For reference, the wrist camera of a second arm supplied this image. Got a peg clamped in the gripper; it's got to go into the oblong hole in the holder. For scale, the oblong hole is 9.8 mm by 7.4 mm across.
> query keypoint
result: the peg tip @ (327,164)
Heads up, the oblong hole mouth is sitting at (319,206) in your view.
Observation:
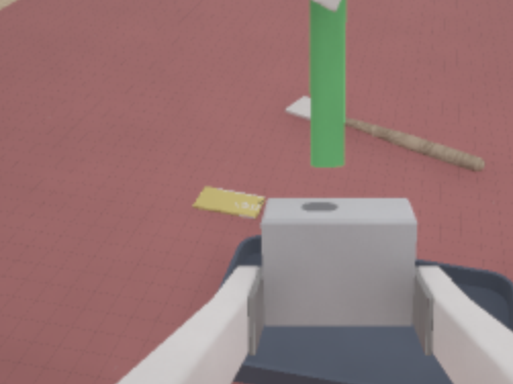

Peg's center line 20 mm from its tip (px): (327,84)
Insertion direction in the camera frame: [0.00, 0.93, 0.36]
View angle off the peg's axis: 75°
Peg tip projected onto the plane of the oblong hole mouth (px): (327,206)
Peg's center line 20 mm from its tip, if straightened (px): (327,84)
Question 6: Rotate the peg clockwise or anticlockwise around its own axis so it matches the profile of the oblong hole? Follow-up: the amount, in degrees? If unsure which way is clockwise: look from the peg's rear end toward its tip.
Can't tell exactly from this view: probably between 22° clockwise and 6° anticlockwise. A closer look or another angle would help.
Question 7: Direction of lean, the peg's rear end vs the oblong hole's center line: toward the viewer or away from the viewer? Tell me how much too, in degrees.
0°
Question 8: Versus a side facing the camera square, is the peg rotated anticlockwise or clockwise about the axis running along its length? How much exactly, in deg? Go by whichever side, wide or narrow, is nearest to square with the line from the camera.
Can't tell exactly from this view: probably between 3° anticlockwise and 31° anticlockwise. I'd look again from closer, or from another side.
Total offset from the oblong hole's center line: 2.1 mm
